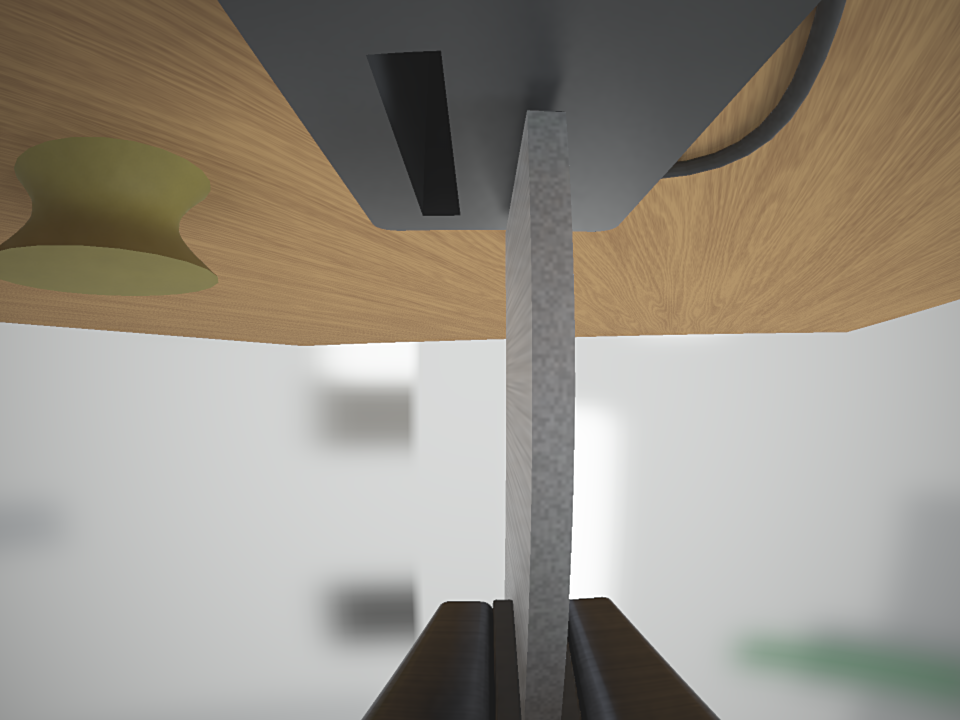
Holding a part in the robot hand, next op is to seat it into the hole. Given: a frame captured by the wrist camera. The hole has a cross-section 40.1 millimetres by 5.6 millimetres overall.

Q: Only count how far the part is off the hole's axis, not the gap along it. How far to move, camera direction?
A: 5.1 mm toward the camera.

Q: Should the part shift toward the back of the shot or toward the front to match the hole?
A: Toward the front

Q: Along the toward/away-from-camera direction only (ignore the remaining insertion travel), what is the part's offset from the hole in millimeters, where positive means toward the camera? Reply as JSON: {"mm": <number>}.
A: {"mm": -5.1}

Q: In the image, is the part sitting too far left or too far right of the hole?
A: Right
